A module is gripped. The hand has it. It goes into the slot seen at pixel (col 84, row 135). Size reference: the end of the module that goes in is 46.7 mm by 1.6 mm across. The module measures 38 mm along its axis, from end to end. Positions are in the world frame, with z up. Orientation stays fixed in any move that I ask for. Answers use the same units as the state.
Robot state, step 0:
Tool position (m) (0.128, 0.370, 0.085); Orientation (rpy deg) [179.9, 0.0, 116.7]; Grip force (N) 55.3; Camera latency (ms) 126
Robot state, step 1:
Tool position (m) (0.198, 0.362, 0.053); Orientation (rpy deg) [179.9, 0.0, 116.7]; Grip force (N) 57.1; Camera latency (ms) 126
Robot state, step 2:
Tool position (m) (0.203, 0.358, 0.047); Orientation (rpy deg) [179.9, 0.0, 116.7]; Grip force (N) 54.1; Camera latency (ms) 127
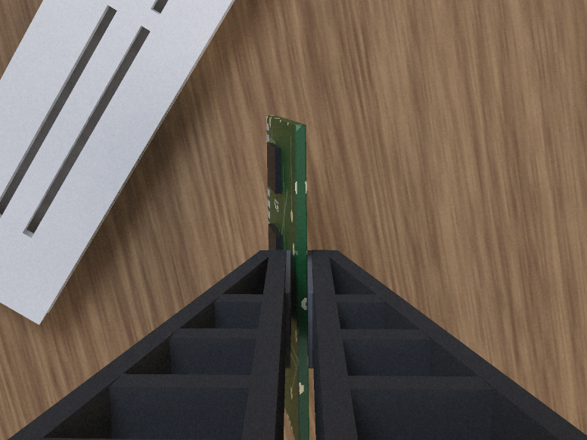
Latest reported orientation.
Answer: [179.9, 0.0, 116.7]

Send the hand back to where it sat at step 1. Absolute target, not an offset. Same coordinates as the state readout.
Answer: (0.198, 0.362, 0.053)

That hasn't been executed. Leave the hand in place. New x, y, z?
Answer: (0.203, 0.358, 0.047)
